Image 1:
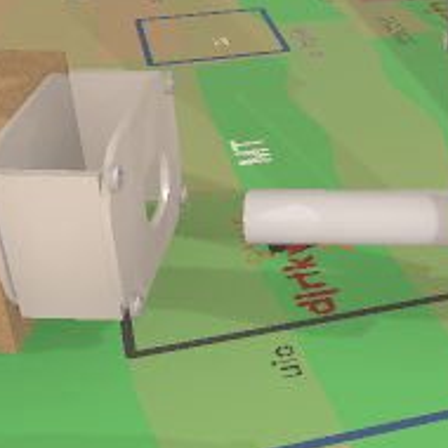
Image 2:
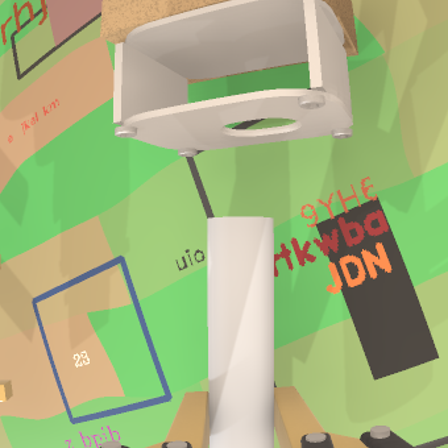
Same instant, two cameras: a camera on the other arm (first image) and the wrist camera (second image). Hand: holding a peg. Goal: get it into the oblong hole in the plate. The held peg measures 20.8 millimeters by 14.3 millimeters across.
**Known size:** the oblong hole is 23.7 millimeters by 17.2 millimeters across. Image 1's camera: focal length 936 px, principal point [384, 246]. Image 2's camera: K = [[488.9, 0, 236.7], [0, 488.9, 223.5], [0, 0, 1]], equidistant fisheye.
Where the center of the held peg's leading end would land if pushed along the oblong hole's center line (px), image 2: [237, 133]
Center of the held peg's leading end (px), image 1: [251, 215]
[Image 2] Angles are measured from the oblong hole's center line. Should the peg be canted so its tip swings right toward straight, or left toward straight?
Left
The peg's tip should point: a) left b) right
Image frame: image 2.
a
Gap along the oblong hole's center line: 27 mm
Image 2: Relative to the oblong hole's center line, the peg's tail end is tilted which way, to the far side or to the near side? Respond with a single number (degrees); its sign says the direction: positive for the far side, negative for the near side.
-1
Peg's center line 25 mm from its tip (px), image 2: [240, 299]
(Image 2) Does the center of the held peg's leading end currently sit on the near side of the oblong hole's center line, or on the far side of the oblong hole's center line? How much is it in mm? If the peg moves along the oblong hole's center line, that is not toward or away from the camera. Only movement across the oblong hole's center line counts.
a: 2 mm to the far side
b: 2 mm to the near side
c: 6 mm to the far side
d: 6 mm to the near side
c
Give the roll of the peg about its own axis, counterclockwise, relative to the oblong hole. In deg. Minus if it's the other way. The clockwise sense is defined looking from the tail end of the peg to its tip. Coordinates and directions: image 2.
-25
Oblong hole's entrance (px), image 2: [260, 127]
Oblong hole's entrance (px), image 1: [157, 187]
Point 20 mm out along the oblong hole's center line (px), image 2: [263, 192]
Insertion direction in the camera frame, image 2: [-0.03, -1.00, 0.06]
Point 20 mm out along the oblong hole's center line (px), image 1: [228, 189]
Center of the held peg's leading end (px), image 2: [240, 218]
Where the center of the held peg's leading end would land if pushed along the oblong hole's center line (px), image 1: [150, 213]
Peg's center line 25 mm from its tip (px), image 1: [342, 216]
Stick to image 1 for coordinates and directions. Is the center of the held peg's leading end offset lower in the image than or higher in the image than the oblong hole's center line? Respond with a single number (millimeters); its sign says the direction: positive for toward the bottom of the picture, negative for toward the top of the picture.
7
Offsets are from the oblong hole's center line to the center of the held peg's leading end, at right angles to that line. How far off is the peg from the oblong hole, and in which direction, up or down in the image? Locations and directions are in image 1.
7 mm down
